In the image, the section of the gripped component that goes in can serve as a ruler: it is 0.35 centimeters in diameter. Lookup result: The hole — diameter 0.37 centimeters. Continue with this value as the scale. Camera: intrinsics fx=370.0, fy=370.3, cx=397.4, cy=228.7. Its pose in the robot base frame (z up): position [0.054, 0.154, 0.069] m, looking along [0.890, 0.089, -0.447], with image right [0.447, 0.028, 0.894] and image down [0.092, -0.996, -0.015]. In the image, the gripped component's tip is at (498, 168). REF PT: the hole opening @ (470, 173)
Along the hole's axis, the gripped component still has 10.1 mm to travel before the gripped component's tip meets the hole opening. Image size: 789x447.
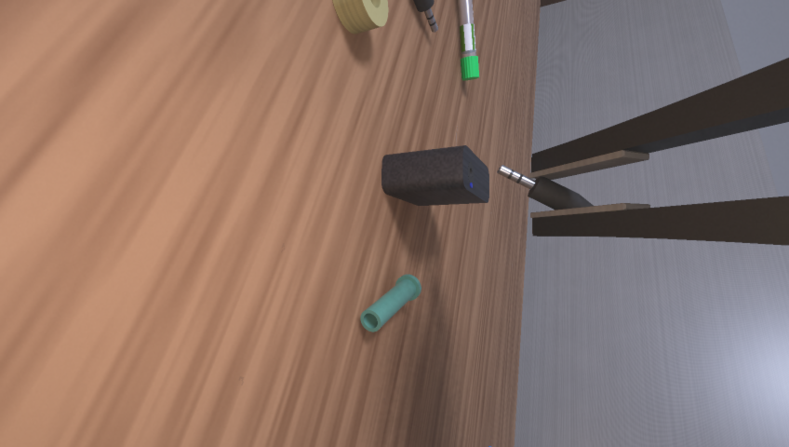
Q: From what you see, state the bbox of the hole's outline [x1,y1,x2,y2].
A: [469, 168, 472, 178]

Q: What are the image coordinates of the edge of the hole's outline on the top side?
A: (470, 168)

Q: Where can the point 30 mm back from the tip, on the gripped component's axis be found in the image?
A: (575, 206)

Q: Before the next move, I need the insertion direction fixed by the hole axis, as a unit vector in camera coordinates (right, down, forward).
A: [-0.89, 0.01, 0.45]

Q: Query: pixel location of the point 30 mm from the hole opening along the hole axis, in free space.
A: (558, 165)

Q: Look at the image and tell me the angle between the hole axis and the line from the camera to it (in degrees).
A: 75°

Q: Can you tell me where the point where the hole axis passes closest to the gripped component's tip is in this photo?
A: (498, 170)

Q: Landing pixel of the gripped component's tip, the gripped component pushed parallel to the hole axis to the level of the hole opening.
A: (471, 170)

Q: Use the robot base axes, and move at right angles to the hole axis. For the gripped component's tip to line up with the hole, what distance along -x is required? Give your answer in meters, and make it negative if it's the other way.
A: 0.0006

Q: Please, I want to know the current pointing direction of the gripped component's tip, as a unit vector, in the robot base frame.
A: [-0.36, 0.44, -0.82]

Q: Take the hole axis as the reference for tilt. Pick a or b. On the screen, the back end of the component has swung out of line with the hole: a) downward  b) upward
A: a

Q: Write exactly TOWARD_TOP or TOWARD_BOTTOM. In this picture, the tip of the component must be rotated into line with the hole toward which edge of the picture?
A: TOWARD_BOTTOM

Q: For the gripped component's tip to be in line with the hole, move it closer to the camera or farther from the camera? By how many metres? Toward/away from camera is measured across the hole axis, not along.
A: closer, 0.0009 m

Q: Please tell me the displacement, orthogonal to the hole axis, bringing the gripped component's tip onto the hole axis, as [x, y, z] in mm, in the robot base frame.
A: [-0.6, -1.0, 0.0]

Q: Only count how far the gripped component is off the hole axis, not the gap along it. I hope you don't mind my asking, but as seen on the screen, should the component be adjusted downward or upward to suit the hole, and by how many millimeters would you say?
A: Downward, 0.8 mm

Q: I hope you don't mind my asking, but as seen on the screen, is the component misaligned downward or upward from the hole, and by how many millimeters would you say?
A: Upward, 0.8 mm

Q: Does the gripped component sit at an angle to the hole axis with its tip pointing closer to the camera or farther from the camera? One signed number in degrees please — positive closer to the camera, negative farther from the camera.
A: 16
